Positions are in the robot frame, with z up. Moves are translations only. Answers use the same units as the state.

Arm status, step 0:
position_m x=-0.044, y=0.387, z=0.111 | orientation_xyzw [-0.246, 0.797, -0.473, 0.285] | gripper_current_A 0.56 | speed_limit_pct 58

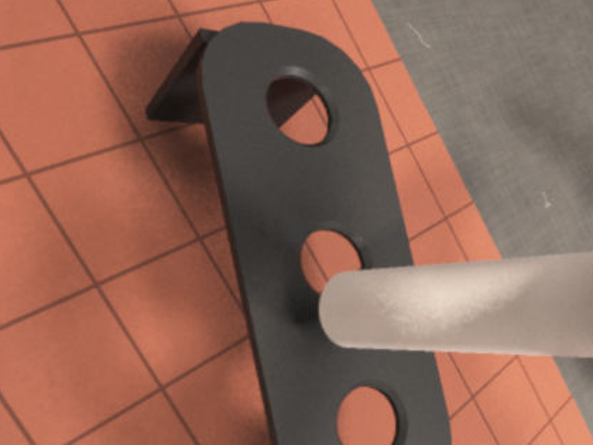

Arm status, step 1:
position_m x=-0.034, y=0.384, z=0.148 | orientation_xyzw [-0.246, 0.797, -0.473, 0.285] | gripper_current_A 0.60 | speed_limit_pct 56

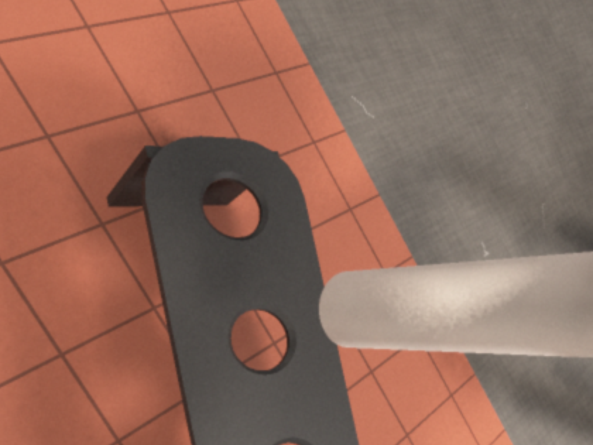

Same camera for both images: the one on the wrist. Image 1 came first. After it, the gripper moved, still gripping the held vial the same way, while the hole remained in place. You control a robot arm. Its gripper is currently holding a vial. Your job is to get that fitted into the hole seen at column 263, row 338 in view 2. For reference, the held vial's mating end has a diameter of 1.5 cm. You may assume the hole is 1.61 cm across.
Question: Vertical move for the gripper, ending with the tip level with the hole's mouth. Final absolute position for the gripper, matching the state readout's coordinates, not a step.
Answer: x=-0.034, y=0.384, z=0.103

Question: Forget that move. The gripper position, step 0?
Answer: x=-0.044, y=0.387, z=0.111
